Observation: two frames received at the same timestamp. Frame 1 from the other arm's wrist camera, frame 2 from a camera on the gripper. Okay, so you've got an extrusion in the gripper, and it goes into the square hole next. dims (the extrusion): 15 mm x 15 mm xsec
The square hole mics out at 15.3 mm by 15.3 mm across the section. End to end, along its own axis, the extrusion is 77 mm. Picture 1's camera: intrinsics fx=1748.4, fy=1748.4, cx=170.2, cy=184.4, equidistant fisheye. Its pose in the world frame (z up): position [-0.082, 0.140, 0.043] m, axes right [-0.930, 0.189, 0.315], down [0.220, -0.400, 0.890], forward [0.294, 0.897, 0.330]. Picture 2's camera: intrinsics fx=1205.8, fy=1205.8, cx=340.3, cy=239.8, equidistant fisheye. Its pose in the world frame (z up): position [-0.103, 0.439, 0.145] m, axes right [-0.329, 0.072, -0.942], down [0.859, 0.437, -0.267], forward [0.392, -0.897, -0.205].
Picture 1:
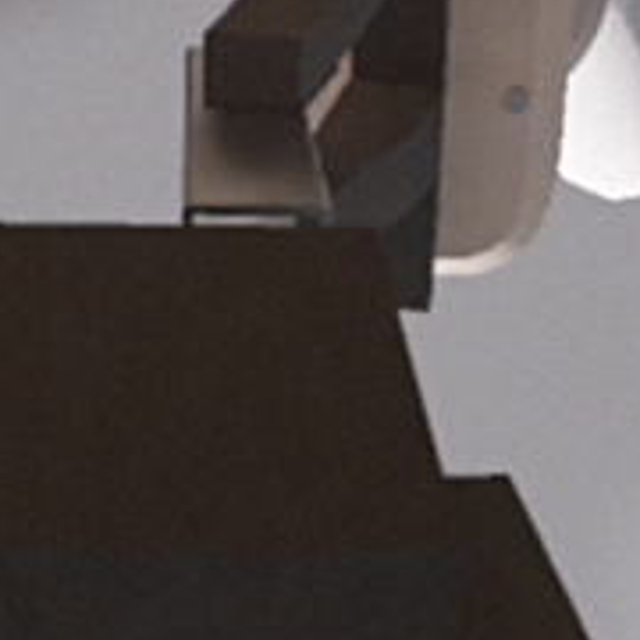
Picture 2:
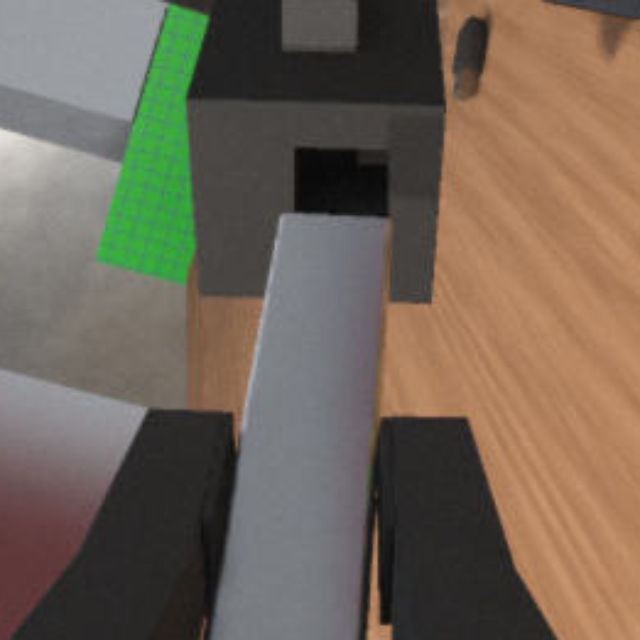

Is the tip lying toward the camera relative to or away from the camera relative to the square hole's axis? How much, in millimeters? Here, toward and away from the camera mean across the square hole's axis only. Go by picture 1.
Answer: 1 mm away
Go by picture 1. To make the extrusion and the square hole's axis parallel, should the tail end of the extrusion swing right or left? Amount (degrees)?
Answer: 0°
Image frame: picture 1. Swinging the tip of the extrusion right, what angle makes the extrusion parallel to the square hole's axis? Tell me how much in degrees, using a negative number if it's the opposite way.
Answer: 0
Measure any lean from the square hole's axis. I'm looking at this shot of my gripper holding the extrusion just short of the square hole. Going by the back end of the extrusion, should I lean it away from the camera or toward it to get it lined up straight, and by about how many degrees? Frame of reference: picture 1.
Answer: Toward the camera, 2°
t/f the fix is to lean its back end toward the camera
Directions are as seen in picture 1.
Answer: true
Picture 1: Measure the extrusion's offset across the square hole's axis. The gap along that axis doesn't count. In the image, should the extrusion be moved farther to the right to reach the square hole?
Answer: No
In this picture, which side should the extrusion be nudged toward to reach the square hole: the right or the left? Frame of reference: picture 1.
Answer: It should be nudged toward the left.
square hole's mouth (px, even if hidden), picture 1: [179, 396]
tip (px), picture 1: [255, 277]
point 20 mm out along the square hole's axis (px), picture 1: [181, 306]
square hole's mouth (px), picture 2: [342, 189]
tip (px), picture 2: [335, 261]
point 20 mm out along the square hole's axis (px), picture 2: [337, 266]
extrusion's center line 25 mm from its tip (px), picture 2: [320, 386]
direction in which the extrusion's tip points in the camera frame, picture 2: [0.07, -0.59, 0.81]
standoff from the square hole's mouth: 29 mm
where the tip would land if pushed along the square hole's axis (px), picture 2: [341, 150]
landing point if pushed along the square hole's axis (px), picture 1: [265, 399]
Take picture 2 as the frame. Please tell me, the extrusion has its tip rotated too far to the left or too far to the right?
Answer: Too far to the right.
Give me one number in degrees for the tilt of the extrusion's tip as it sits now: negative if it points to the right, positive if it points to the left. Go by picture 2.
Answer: -2°
